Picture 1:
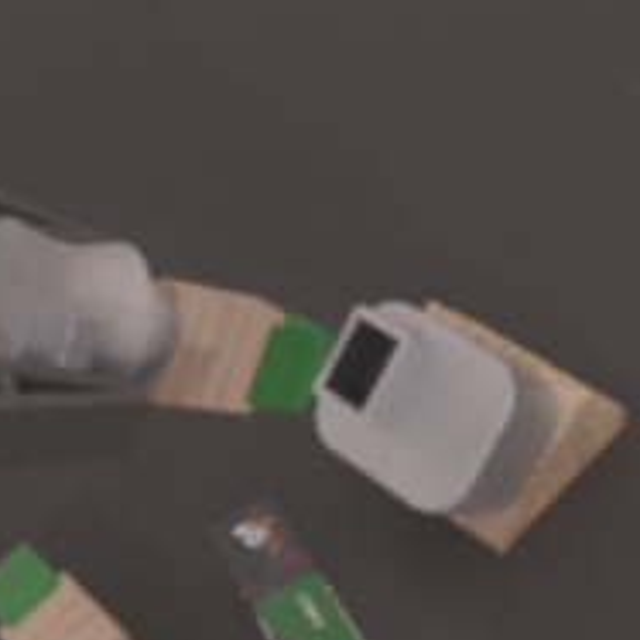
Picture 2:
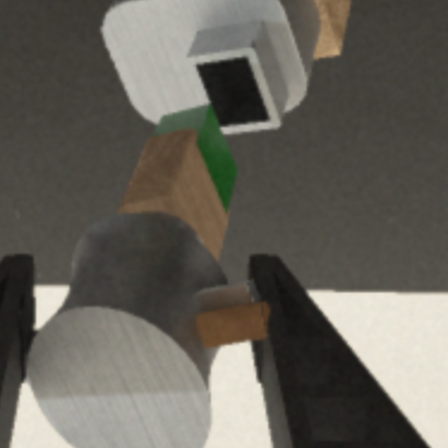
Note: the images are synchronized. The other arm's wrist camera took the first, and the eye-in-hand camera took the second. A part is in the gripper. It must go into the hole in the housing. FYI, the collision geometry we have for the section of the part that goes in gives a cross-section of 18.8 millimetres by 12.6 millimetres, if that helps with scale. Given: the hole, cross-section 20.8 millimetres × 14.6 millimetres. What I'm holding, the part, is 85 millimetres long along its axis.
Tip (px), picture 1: (302, 363)
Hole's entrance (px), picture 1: (360, 364)
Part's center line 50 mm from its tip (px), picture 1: (132, 336)
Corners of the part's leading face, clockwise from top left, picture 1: (299, 318), (332, 337), (305, 408), (274, 388)
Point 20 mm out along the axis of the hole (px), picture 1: (315, 349)
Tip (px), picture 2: (200, 141)
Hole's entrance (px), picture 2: (233, 92)
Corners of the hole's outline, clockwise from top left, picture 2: (194, 64), (247, 55), (271, 120), (219, 127)
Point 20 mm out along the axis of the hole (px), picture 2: (216, 140)
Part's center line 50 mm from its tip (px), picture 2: (159, 267)
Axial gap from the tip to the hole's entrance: 24.8 mm
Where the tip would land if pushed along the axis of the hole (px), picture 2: (221, 82)
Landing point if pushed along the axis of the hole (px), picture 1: (359, 380)
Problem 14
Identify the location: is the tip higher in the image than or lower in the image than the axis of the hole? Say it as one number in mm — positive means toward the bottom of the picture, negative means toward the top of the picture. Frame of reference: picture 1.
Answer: 4.0
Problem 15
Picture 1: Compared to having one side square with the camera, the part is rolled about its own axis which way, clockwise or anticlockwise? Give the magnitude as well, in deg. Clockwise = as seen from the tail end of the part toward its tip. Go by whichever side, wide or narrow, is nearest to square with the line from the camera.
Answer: Clockwise, 16°
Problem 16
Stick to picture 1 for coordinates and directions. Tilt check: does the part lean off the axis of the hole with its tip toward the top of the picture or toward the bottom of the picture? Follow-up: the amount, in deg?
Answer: Up, 6°
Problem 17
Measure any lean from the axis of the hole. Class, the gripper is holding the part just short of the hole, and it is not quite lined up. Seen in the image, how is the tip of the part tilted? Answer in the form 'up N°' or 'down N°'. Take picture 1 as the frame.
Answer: up 6°
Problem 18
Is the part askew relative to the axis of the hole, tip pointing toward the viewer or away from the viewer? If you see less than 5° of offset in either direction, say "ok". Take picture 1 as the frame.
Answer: Toward
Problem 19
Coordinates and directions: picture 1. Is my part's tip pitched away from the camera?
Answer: No.
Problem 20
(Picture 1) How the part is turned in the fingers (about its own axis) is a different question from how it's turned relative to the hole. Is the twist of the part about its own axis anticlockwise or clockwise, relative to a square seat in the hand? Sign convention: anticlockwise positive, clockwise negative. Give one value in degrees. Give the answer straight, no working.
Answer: 23
